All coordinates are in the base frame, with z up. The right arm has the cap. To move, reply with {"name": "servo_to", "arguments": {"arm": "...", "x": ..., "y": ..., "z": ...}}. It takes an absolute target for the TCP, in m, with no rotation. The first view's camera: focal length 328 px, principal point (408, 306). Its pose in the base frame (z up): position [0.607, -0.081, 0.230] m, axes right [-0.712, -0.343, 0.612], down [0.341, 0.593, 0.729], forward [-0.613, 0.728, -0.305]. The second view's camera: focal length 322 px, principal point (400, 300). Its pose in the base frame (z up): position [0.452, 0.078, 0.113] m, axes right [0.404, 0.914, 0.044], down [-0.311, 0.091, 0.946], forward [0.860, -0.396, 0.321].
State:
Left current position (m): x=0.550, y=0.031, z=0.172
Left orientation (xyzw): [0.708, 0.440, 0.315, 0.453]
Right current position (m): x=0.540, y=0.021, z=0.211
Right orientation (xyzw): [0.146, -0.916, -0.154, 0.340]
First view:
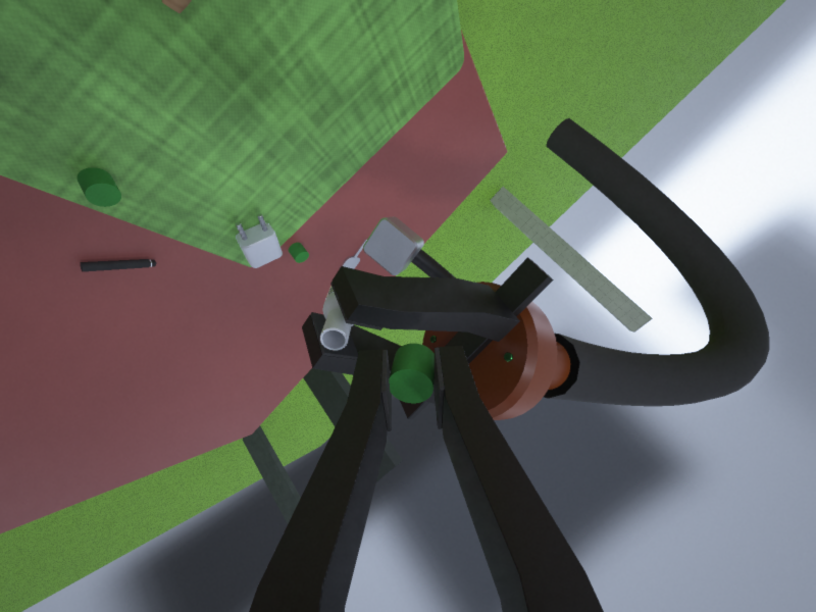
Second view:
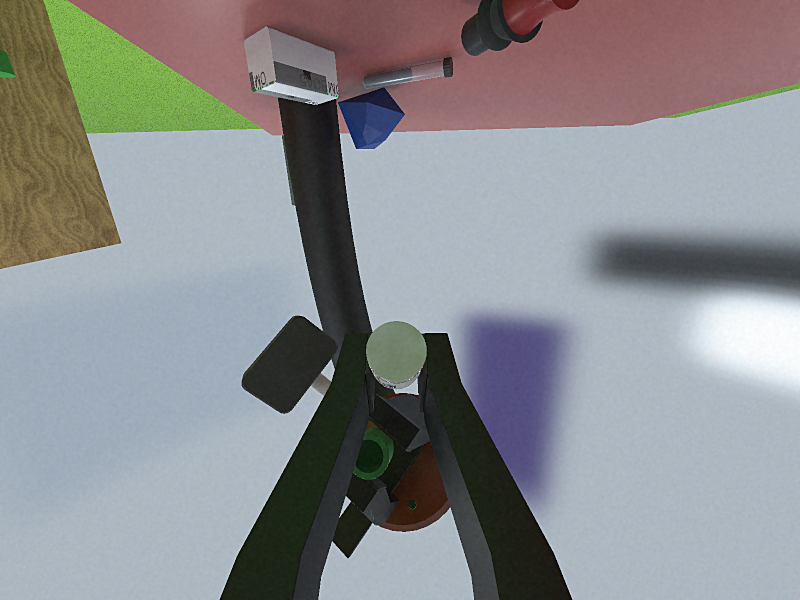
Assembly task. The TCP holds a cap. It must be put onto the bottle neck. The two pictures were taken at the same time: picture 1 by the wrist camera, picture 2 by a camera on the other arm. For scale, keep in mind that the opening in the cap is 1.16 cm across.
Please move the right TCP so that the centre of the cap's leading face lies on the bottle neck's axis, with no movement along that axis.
{"name": "servo_to", "arguments": {"arm": "right", "x": 0.563, "y": 0.024, "z": 0.188}}
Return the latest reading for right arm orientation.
[0.146, -0.916, -0.154, 0.340]
